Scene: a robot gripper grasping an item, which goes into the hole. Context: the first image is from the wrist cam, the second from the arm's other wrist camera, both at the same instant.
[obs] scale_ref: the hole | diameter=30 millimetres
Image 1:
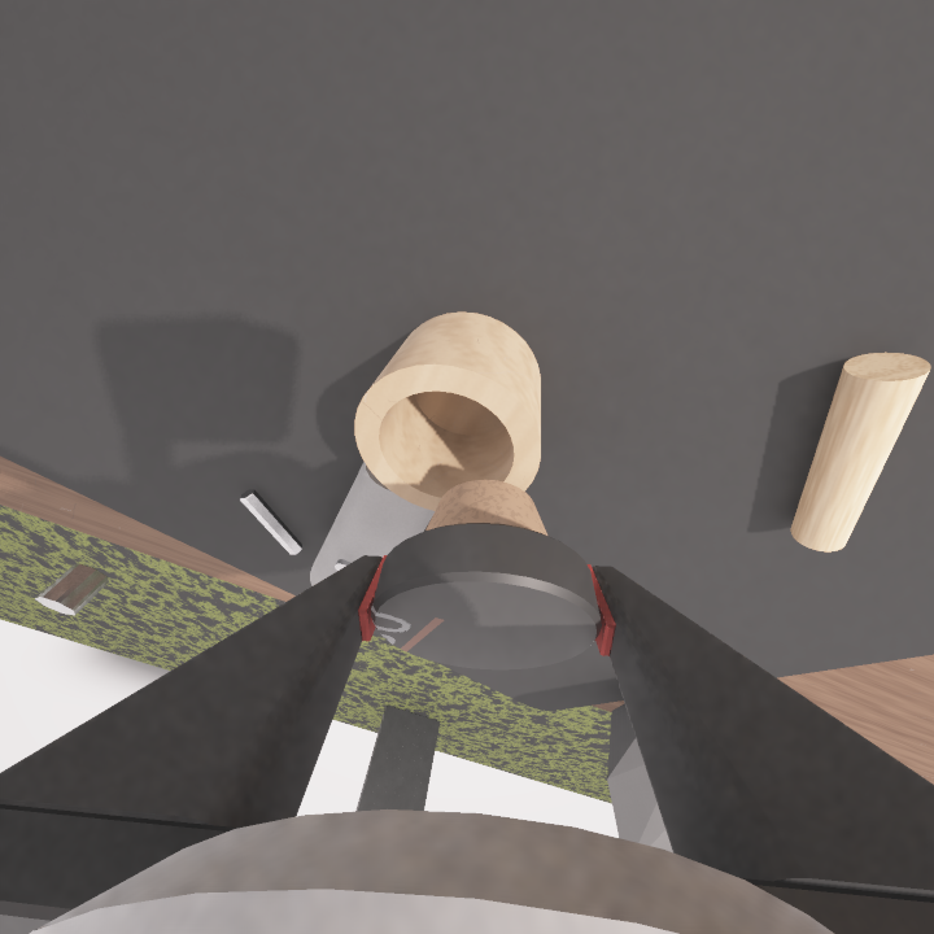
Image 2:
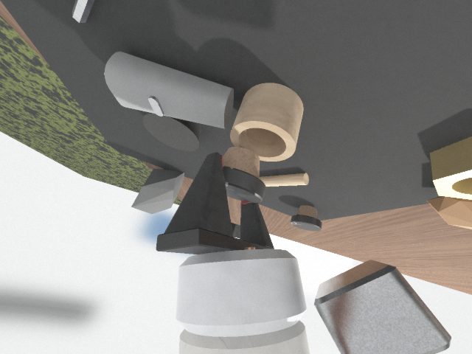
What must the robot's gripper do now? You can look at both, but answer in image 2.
Tilt the item's tail end 6° nearer to the camera, pivoting on its leading end. Shift the item 9.2 mm to the right and 16.1 mm nearer to the camera. Then slide it straight in.
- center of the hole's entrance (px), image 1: [445, 451]
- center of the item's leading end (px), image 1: [486, 512]
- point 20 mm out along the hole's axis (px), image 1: [421, 523]
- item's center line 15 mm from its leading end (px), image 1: [485, 570]
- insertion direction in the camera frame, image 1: [0.16, -0.64, 0.75]
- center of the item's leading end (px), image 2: [243, 155]
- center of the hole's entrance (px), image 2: [261, 144]
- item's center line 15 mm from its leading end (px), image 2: [237, 175]
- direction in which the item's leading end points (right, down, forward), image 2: [0.29, -0.92, 0.27]
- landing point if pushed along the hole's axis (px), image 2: [244, 152]
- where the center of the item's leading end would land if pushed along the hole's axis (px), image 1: [487, 505]
